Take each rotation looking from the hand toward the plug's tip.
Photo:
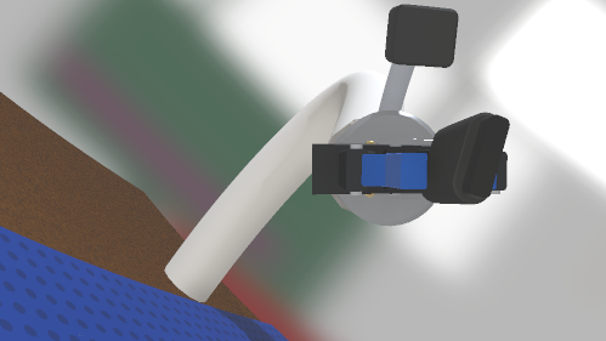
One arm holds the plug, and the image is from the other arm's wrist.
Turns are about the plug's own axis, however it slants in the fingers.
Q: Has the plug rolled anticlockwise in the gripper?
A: yes
